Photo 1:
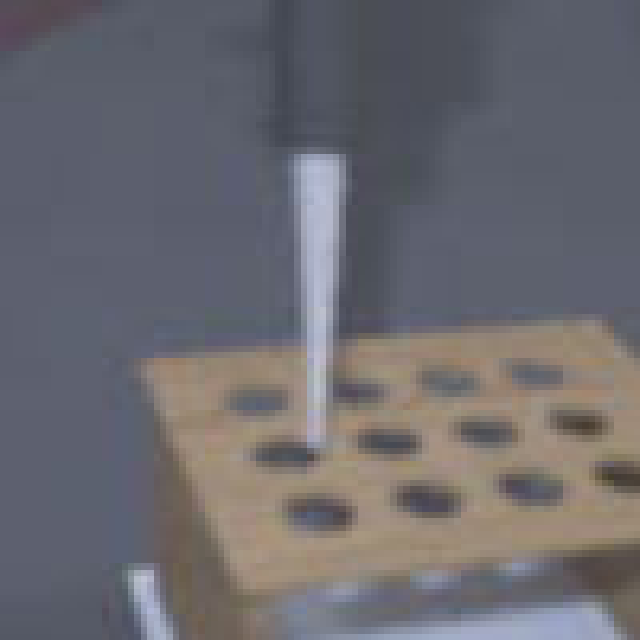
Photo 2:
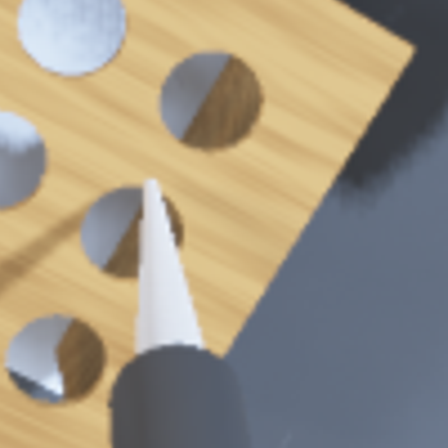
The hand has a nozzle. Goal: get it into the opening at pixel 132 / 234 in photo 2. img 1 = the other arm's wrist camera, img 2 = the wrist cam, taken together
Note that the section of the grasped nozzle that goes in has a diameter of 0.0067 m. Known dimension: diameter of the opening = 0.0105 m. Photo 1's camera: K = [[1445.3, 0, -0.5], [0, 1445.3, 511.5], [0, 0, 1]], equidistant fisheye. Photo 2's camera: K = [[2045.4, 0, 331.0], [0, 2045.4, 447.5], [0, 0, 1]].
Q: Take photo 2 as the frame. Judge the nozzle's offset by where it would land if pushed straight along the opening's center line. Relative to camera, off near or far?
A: Near
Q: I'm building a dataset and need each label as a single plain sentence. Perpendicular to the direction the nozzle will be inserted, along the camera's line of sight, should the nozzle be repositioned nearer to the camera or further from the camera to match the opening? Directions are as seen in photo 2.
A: It should be repositioned further from the camera.
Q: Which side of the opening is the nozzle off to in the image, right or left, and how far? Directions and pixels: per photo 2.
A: Right, 3.4 mm
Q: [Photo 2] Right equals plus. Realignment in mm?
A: -3.4 mm
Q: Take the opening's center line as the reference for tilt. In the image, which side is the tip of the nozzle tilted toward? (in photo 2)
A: Right
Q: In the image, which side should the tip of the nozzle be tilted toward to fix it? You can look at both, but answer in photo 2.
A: Left
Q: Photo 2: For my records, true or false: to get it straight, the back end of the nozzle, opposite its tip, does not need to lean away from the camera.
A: True
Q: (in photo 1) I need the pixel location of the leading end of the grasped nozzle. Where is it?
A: (315, 447)
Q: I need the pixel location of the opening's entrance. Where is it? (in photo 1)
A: (285, 451)
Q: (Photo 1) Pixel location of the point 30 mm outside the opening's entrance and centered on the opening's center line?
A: (295, 257)
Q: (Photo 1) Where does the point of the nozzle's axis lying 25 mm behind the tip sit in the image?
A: (318, 272)
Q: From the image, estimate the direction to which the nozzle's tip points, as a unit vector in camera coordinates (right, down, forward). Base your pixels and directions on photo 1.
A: [0.07, 0.90, 0.43]
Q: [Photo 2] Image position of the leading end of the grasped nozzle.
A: (150, 184)
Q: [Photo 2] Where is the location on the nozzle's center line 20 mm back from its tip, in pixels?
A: (161, 275)
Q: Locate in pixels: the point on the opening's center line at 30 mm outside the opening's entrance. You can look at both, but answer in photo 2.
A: (168, 345)
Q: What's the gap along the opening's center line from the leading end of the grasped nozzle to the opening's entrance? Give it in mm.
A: 4.2 mm
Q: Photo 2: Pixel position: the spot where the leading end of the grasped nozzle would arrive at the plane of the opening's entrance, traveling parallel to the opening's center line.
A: (145, 171)
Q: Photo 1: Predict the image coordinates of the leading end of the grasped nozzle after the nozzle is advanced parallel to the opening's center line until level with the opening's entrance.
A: (314, 473)
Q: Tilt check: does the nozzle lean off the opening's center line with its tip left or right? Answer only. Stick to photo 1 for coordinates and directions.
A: right
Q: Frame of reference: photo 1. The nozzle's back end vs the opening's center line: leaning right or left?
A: left
